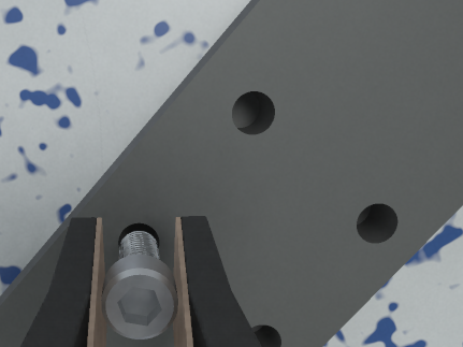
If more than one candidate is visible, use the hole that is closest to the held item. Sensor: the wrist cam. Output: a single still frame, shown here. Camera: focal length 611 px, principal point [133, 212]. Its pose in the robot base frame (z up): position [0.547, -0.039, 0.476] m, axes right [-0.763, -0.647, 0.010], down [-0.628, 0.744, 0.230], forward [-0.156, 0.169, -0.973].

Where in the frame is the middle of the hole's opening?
[138, 243]
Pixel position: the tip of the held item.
[139, 248]
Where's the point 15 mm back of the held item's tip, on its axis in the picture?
[139, 276]
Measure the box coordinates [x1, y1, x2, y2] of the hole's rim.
[118, 223, 159, 262]
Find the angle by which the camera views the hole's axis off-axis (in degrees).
16.2
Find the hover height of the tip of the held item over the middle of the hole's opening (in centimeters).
0.19
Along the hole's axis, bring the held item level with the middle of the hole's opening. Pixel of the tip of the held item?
[138, 245]
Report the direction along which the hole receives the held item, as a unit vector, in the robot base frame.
[0.00, 0.00, -1.00]
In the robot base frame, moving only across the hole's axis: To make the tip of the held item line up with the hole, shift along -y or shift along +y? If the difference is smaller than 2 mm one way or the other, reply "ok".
ok
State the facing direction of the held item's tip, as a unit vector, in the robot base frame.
[0.02, -0.04, -1.00]
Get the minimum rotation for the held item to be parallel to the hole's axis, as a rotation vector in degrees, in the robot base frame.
[2, 1, 0]
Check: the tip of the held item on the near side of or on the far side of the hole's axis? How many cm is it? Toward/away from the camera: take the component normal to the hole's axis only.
0.06 cm to the far side
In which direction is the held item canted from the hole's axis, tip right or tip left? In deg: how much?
1.0 degrees right
